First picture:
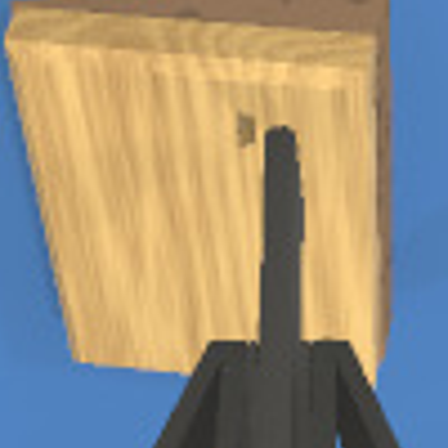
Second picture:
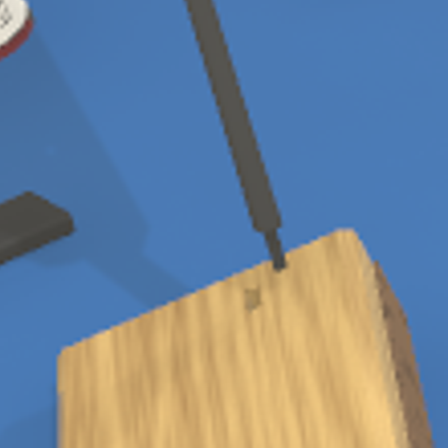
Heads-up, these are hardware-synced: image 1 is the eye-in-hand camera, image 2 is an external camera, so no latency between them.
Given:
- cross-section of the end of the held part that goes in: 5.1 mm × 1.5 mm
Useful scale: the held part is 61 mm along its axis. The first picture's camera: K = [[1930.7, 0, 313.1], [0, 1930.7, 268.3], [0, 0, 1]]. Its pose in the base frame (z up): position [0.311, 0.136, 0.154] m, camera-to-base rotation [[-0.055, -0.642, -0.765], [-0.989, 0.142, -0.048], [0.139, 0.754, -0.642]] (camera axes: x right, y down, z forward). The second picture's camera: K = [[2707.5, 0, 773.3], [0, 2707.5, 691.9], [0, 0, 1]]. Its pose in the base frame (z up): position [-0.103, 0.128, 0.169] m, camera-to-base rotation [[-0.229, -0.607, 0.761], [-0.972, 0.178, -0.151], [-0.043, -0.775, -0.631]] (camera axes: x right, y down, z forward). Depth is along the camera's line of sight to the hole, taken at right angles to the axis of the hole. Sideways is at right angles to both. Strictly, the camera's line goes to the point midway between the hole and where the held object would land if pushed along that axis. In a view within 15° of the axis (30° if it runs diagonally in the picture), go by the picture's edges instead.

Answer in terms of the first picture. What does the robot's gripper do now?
Tilt the held part's tail end 5.4° to the left and 18.5° further from the camera, pivoting on its leading end. Twist it 5.3° clockwise, as seen from its tail end. Move the held part 4.2 mm to the left and 1.3 mm further from the camera. Then slide it straight in.

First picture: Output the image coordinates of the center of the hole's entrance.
(246, 129)

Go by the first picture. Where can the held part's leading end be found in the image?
(284, 145)

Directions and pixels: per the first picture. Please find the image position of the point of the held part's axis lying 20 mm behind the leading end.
(282, 251)

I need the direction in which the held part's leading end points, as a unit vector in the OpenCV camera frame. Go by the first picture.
[0.00, -0.55, 0.84]

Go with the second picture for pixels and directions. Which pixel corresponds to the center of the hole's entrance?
(253, 298)

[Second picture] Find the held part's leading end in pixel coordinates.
(280, 266)

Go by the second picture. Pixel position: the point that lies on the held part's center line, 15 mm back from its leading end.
(240, 135)

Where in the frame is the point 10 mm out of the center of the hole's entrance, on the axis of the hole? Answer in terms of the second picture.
(212, 227)

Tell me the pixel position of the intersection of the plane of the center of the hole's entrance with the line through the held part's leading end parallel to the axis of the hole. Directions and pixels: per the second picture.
(289, 281)

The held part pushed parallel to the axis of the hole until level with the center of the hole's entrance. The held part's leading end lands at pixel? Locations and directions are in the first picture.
(288, 131)

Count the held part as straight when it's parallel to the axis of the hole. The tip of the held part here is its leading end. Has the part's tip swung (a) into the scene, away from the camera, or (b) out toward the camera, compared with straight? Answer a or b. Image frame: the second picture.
b

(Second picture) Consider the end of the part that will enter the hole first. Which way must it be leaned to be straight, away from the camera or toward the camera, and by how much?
Away from the camera, 15.0°
